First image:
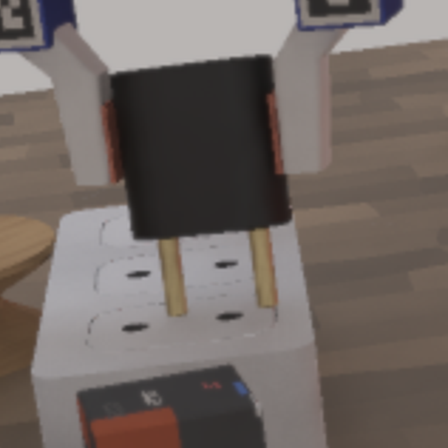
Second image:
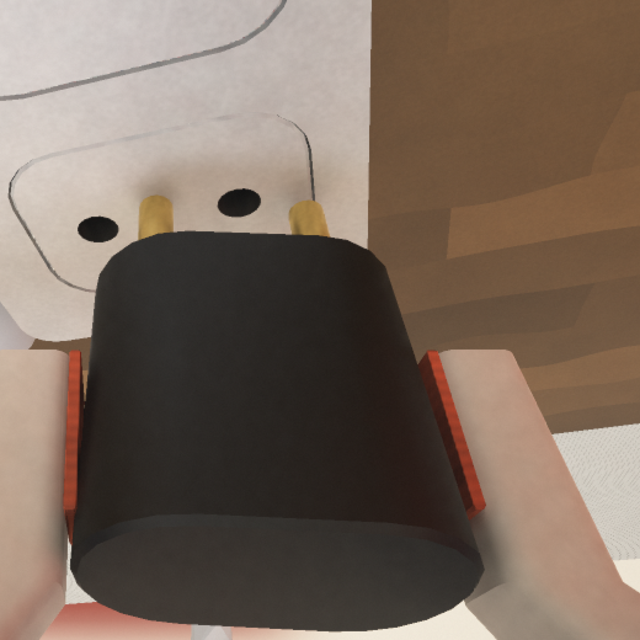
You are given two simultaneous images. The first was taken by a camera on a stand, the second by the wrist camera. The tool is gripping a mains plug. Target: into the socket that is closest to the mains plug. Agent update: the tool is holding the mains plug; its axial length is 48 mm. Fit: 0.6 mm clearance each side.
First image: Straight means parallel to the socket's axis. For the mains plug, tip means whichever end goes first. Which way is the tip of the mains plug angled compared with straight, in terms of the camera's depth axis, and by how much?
Toward the camera, 11°
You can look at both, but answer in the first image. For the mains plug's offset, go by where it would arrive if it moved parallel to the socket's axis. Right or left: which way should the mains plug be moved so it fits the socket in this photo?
left
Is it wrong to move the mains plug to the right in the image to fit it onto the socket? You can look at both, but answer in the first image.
Yes
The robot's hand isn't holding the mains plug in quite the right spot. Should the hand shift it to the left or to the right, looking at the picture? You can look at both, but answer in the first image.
It should shift it to the left.
